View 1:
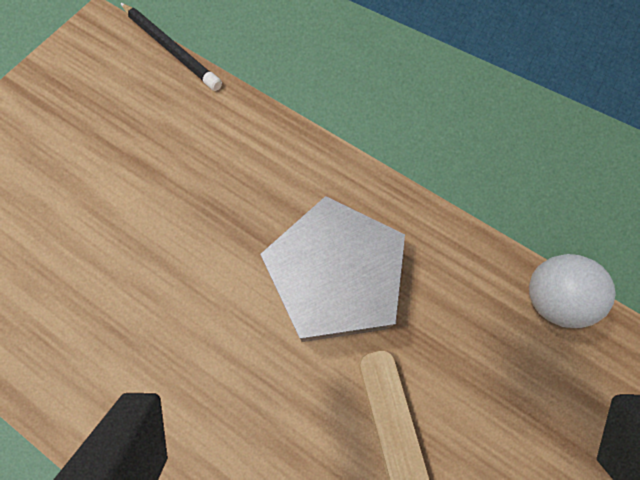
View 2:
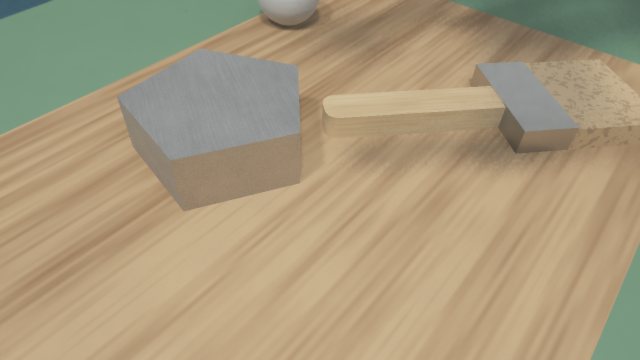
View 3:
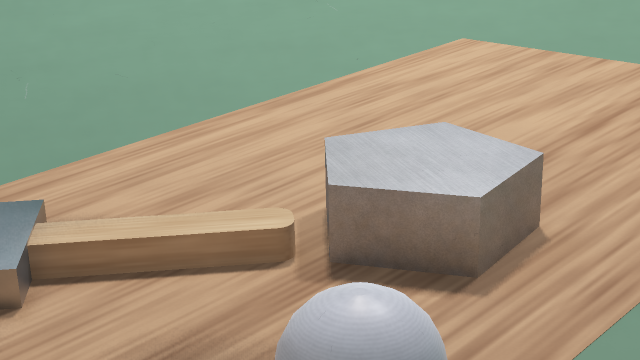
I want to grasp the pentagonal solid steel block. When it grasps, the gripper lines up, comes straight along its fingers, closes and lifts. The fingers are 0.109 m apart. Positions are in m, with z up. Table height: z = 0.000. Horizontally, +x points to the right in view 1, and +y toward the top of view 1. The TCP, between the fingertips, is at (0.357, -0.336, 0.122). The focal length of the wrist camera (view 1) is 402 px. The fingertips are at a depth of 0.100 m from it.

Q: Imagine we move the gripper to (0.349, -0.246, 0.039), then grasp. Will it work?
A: No

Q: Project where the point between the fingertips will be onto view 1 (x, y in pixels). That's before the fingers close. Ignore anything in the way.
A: (333, 215)

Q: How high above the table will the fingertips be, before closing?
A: 0.039 m
